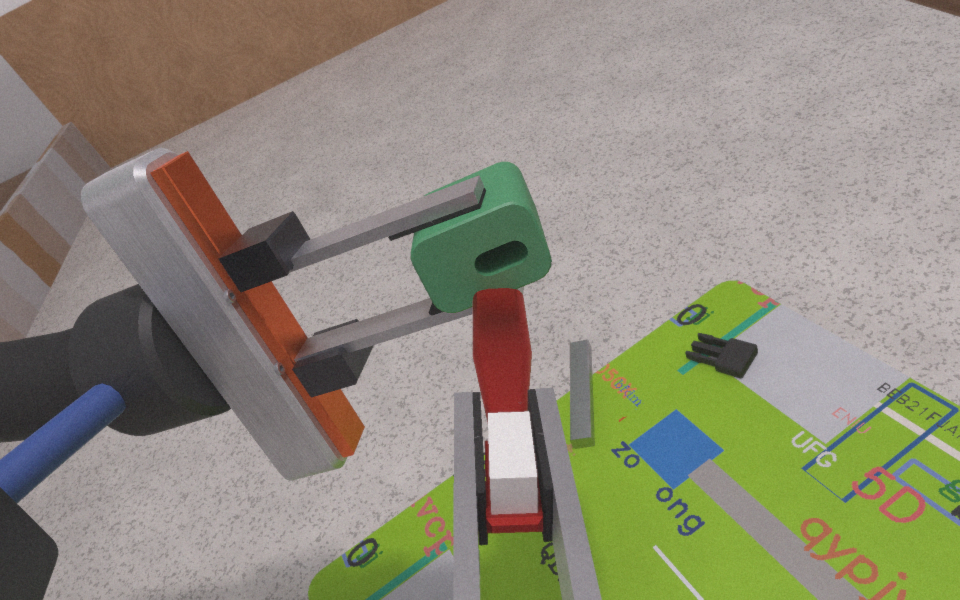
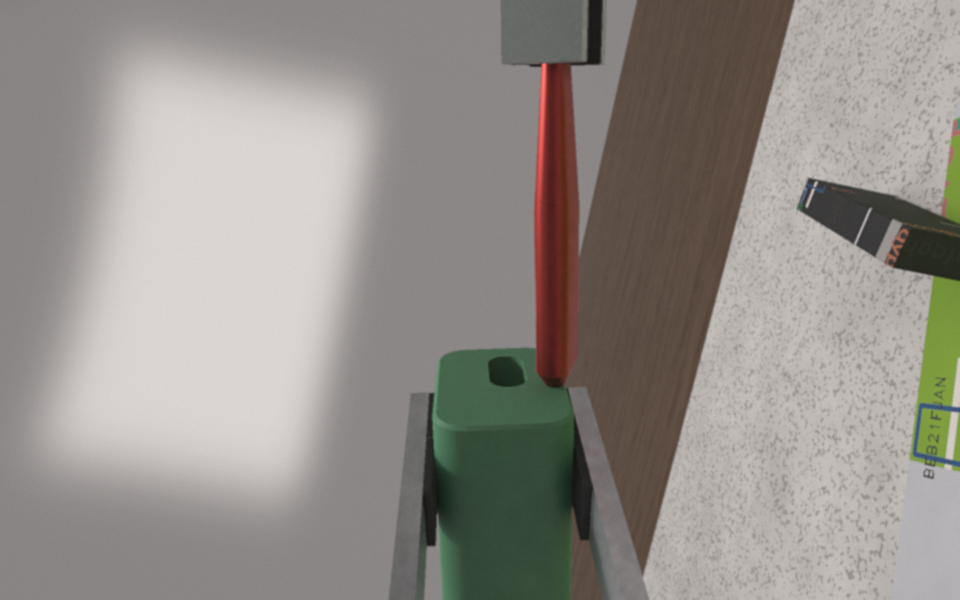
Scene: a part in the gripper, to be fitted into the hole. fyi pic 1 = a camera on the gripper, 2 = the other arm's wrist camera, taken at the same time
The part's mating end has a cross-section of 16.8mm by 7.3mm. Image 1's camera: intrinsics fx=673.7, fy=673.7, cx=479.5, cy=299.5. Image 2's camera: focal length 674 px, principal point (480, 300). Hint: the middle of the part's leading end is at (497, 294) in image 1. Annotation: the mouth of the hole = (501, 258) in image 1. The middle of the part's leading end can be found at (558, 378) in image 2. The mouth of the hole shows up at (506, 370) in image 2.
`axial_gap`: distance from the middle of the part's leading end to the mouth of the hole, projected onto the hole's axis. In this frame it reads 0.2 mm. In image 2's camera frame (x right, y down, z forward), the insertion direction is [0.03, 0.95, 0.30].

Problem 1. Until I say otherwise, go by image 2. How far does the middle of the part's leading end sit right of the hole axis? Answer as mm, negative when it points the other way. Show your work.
Leading end at (558, 378), hole at (506, 370)
Gap along the axis ≈ 0.2 mm
Pushed straight in, it lands at (557, 379)
Its miss has a component of 51.1 px right
Scale that way ≈ 4.31 px/mm
Offset = 51.1 / 4.31 = 11.9 mm
=> 11.9
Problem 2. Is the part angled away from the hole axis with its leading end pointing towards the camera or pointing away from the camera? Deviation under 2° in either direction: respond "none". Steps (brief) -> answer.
If it were straight, the part would be seen about 66° from end-on
It's seen about 65° from end-on
Its rear end leans 66 - 65 = 1° towards the camera, so its leading end points away from the camera
=> none
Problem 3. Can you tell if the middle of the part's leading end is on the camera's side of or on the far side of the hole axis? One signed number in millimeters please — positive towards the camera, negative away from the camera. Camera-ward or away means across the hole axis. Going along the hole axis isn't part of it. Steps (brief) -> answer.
Image 2: leading end at (558, 378), hole at (506, 370)
Image 1: leading end at (497, 294), hole at (501, 258)
Let g be the gap along the axis, d the offset away from image 2's camera, and s the offset to the right in image 2
s ≈ 11.9 mm
In image 2 it looks -1.9 mm out along the axis: 0.92 g + 0.4 d - 0.02 s = -1.9
In image 1 it looks -2.7 mm across the axis (right is positive): 0.98 d + 0.18 s = -2.7
Solving: g = 0.3 mm, d = -4.9 mm
=> 4.9
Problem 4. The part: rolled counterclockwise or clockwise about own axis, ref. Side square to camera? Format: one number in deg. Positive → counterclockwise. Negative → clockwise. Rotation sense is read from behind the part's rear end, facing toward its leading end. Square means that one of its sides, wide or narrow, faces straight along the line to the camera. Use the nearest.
-14
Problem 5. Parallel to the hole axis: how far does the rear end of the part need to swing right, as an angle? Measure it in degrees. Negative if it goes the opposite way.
1
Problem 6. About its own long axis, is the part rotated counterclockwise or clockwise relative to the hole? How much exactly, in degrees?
clockwise, 21°
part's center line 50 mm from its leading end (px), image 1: (503, 375)
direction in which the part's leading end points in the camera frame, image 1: [-0.01, -0.44, 0.90]
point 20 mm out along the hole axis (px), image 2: (505, 289)
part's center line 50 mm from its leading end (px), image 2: (556, 155)
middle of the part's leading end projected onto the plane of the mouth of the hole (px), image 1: (497, 293)
